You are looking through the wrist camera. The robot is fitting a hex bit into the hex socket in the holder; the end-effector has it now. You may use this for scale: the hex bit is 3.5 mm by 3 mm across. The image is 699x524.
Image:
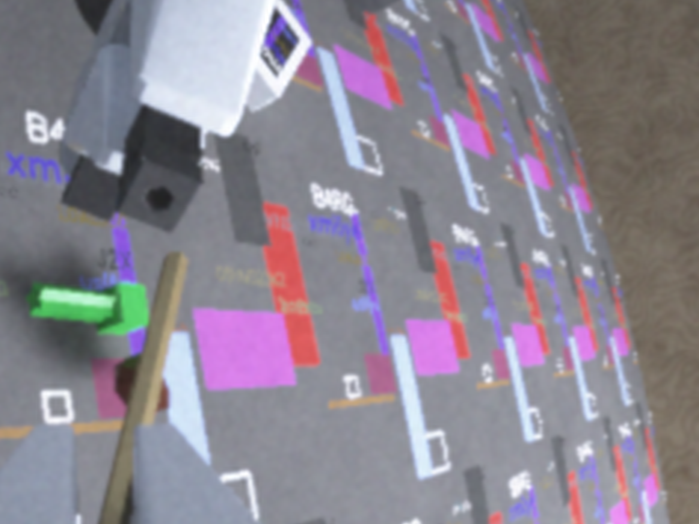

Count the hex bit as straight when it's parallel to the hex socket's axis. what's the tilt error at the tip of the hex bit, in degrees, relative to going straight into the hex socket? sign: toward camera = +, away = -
+4°
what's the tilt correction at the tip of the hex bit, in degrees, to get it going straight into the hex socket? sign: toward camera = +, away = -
-4°
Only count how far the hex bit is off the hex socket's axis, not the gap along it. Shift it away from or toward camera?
Toward
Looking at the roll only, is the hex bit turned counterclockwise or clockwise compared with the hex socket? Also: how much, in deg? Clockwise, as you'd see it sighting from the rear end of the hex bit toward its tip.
Unclear from this view: somewhere between 22° clockwise and 13° counterclockwise. I'd look again from closer, or from another side.
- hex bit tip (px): [176, 258]
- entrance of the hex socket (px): [158, 199]
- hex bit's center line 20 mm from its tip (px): [150, 367]
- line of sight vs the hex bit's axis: 43°
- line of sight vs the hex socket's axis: 34°
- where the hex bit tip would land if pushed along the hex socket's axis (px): [177, 221]
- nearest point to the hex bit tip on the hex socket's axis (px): [156, 235]
